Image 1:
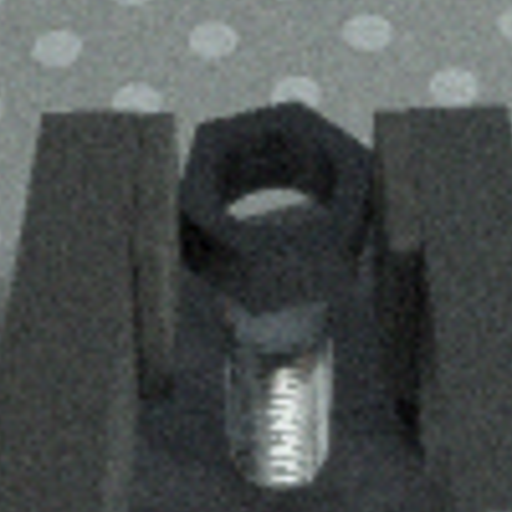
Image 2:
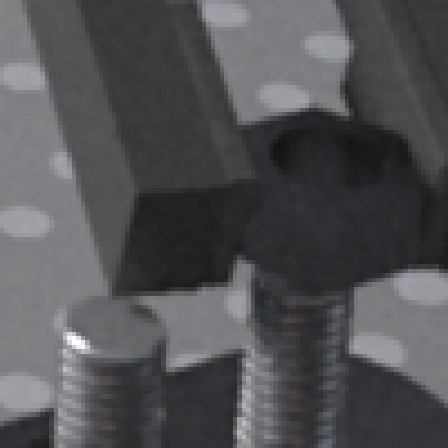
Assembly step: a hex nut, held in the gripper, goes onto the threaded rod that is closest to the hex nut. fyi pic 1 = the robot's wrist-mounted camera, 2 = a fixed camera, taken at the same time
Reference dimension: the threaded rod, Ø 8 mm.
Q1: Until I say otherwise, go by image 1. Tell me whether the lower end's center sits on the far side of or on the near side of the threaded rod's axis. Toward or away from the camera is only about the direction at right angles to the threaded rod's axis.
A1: Far side

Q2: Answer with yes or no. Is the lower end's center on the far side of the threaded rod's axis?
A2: Yes

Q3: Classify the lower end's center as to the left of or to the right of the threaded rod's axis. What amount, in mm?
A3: 0 mm
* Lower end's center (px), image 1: (276, 236)
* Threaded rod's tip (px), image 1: (277, 304)
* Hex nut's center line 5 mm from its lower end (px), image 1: (275, 194)
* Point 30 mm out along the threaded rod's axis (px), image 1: (273, 23)
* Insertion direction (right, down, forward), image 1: [0.02, 0.59, 0.81]
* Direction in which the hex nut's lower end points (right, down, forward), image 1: [0.02, 0.59, 0.81]
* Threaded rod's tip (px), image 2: (303, 266)
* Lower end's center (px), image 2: (321, 239)
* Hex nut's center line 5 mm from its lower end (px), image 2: (325, 180)
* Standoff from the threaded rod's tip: 4 mm
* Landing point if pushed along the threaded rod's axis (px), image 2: (317, 289)
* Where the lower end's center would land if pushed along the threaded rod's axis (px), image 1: (276, 272)
